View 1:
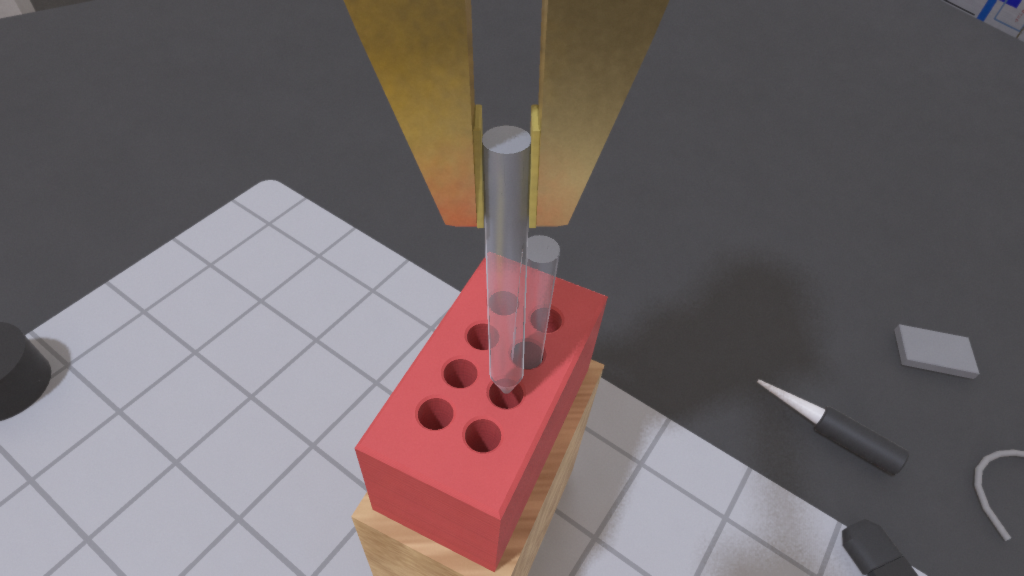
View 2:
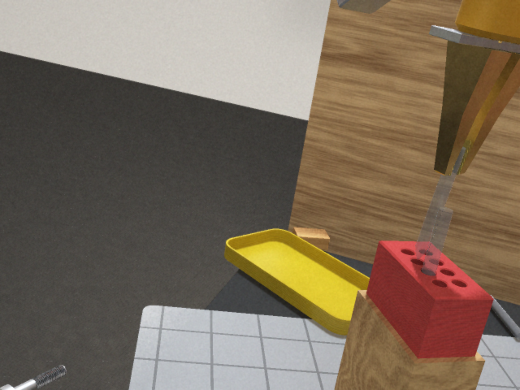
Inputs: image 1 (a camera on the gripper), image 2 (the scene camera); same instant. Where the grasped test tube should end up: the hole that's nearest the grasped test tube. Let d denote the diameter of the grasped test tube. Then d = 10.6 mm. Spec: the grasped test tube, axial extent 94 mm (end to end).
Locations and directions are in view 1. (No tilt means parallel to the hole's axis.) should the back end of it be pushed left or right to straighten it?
right
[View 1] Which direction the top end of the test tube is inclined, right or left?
It is inclined to the left.
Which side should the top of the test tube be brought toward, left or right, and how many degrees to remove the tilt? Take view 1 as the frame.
Right, 3°
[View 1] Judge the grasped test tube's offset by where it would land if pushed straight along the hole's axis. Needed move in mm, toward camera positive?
-0.8 mm
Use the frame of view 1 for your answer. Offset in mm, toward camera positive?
0.8 mm
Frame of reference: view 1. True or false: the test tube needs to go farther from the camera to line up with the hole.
True
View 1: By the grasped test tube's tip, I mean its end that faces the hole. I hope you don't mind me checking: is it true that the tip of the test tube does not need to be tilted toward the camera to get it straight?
Yes
